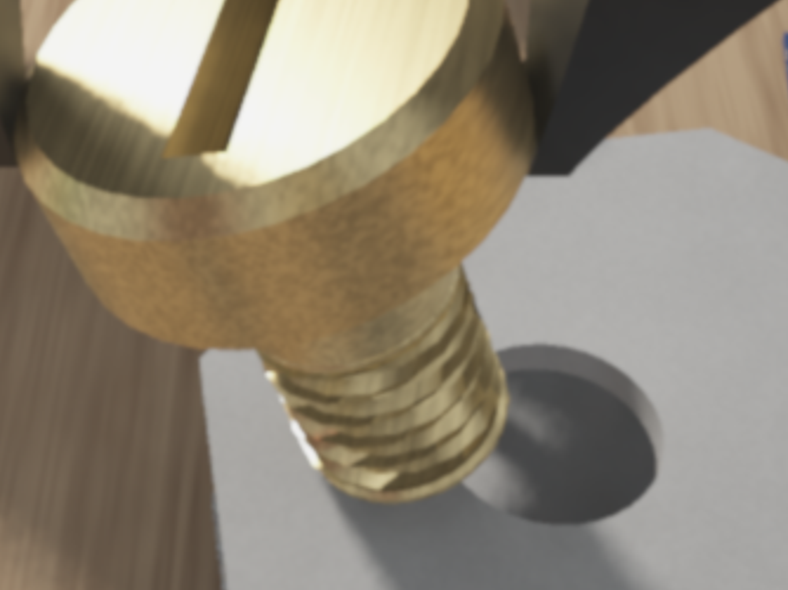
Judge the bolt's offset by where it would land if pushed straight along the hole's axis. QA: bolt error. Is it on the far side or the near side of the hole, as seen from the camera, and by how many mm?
Near side, 3 mm
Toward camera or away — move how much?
3 mm away from the camera.
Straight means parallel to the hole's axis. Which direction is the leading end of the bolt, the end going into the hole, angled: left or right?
right
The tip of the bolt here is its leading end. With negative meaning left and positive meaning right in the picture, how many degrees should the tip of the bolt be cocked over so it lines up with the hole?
-17°
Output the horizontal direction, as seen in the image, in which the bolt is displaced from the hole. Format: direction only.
left
